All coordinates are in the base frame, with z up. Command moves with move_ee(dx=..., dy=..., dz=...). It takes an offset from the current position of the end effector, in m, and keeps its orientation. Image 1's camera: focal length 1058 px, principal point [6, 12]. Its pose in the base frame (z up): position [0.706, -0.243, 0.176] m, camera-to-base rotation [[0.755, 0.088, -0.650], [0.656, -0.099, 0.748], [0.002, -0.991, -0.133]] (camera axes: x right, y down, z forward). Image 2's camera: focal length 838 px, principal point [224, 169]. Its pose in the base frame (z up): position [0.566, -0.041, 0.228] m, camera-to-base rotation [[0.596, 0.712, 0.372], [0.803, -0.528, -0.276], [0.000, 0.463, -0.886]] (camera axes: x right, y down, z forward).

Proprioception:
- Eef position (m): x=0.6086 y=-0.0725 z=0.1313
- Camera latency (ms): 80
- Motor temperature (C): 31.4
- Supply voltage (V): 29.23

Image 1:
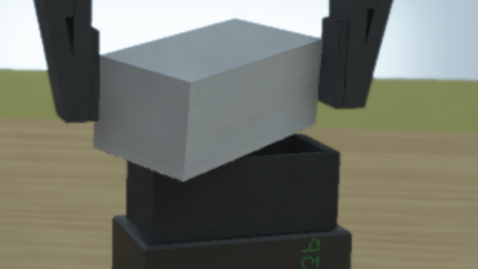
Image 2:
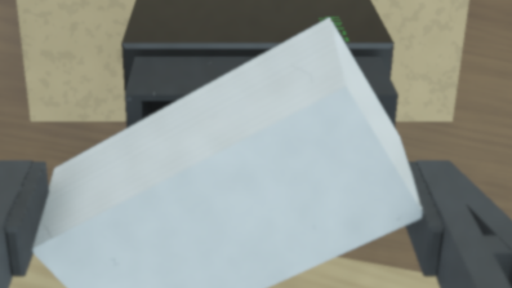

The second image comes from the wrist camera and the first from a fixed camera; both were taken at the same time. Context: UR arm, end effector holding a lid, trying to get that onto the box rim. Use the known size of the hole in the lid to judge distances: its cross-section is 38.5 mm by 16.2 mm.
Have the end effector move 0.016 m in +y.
move_ee(dx=0.0000, dy=0.0160, dz=0.0000)

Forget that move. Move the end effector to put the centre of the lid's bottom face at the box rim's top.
move_ee(dx=0.0029, dy=0.0040, dz=-0.0024)
